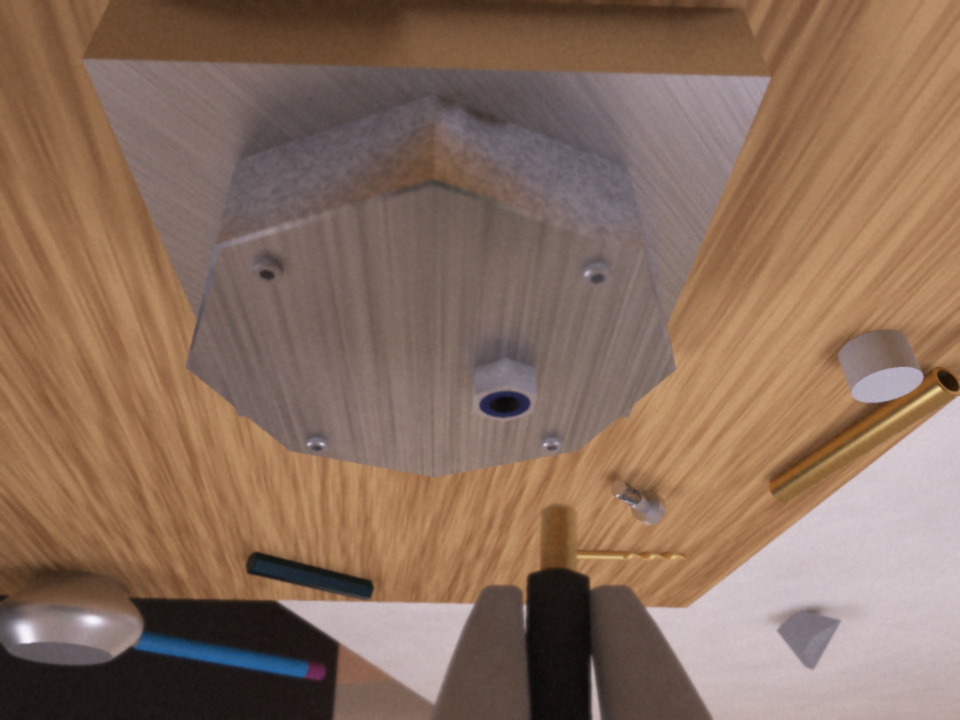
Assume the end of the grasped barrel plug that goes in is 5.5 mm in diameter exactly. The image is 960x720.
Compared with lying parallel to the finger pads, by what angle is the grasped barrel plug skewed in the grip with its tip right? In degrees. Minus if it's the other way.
4
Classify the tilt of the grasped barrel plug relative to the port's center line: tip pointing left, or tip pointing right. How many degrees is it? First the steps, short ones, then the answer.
Tip at (558, 508)
20 mm back along its center line: (557, 643)
If it were straight, that would be at (571, 642)
The difference has a component of 13.4 px left
At about 7.17 px/mm, that's 13.4 / 7.17 = 1.9 mm
Its rear end leans asin(1.9 / 20) = 5° that way, so its tip points right
Answer: 5 deg right
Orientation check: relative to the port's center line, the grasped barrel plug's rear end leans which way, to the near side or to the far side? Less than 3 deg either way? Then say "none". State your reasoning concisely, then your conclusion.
If it were straight, the grasped barrel plug would be seen about 67° from end-on
It's seen about 68° from end-on
Its rear end leans 68 - 67 = 1° to the far side, so its tip points to the near side
Answer: none
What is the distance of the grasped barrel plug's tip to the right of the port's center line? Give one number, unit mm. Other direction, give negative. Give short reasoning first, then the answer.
Tip at (558, 508), port at (504, 404)
Gap along the axis ≈ 23.0 mm
Pushed straight in, it lands at (547, 383)
Its miss has a component of 43.8 px right
Scale that way ≈ 5.67 px/mm
Offset = 43.8 / 5.67 = 7.7 mm
Answer: 7.7
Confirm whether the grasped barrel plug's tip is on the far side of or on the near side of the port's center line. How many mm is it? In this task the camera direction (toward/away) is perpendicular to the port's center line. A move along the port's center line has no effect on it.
6.1 mm to the near side
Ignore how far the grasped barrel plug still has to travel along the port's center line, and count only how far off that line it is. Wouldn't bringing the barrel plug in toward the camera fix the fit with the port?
No
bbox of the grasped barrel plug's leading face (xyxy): [546, 503, 571, 512]
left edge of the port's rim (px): (488, 405)
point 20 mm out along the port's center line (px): (510, 508)
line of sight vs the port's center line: 59 deg
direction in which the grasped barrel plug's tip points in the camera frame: [0.07, -0.84, 0.54]
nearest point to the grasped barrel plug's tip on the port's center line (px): (511, 525)
